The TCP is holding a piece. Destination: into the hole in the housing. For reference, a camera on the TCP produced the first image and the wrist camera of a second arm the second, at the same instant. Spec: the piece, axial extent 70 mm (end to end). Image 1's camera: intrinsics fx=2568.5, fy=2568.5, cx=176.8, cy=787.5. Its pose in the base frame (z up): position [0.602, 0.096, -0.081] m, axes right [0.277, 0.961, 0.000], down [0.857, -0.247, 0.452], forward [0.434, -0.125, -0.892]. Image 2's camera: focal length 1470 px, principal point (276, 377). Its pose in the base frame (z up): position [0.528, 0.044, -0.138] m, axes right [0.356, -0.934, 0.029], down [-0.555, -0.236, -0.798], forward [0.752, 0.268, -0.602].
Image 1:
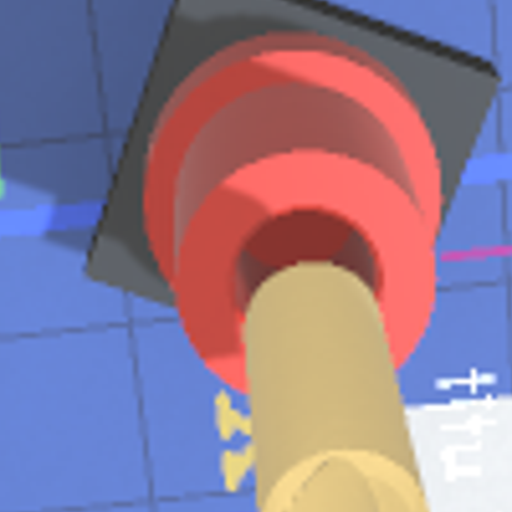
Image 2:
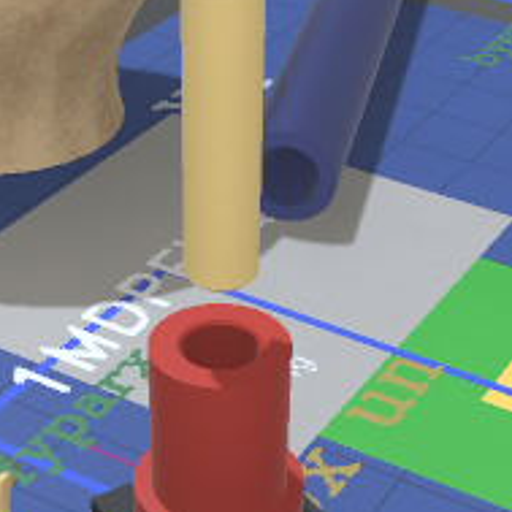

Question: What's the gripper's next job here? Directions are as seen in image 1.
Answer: It's lined up and straight, so push it straight in.
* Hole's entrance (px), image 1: (305, 282)
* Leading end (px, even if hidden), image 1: (312, 326)
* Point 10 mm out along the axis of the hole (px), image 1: (313, 333)
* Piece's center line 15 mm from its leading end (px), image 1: (326, 414)
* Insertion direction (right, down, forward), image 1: [0.00, -0.45, 0.89]
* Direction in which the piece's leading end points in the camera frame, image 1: [0.00, -0.45, 0.89]
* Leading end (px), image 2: (221, 275)
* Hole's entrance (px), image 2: (220, 344)
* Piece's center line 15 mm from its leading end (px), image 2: (222, 142)
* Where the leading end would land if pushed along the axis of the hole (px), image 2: (220, 343)
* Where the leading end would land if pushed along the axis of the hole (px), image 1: (305, 283)
